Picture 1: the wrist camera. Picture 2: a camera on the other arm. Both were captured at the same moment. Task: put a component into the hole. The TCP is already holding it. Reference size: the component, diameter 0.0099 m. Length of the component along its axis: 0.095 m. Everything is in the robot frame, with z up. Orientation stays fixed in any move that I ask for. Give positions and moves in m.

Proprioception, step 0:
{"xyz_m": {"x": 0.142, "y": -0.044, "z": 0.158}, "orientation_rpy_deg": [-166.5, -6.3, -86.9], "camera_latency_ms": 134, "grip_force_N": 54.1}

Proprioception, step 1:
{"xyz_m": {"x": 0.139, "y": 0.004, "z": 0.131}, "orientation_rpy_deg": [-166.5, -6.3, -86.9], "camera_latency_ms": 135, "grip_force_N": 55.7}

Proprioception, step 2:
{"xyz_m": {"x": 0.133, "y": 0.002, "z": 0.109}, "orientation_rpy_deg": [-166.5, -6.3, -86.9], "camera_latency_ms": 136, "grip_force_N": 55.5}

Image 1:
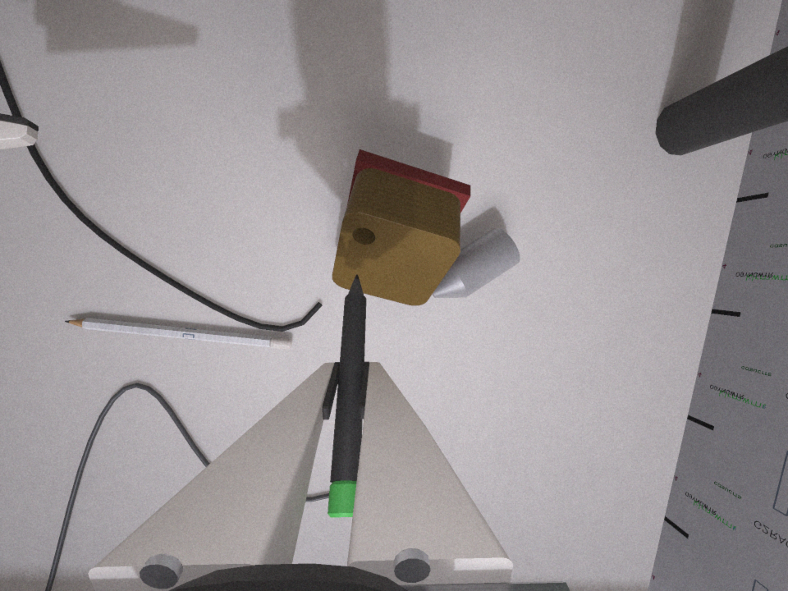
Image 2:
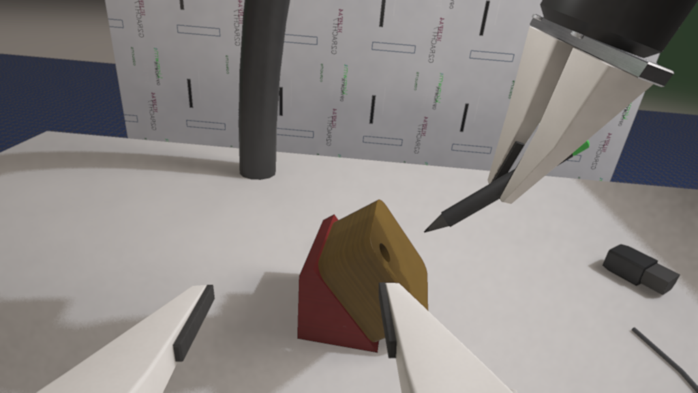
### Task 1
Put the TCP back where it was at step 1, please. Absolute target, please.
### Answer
{"x": 0.139, "y": 0.004, "z": 0.131}
